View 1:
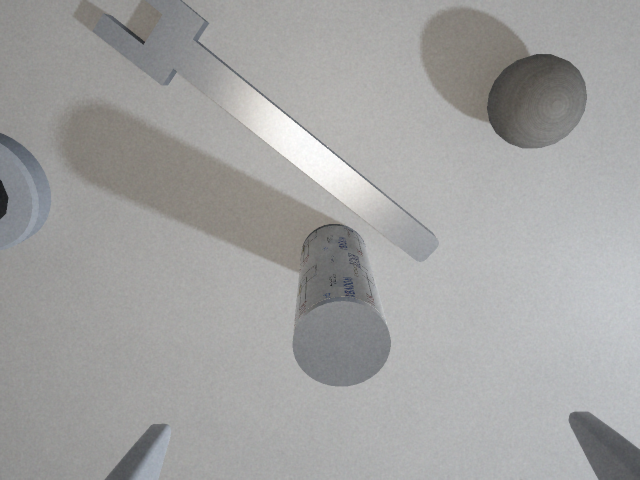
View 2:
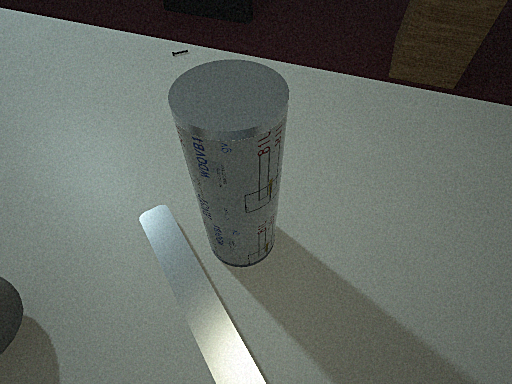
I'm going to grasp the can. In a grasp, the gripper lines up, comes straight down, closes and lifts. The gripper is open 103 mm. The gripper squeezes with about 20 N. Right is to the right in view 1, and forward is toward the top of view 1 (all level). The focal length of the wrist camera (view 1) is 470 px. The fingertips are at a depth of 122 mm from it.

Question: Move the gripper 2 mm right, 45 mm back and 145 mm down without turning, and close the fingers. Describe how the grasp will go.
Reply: It's held firmly, and lifts cleanly.

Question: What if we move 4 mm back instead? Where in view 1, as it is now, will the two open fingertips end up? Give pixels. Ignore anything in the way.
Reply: [172, 442] and [565, 431]

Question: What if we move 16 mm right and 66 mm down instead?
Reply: [262, 309] and [525, 300]

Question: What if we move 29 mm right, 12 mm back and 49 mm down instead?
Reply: [292, 360] and [574, 351]
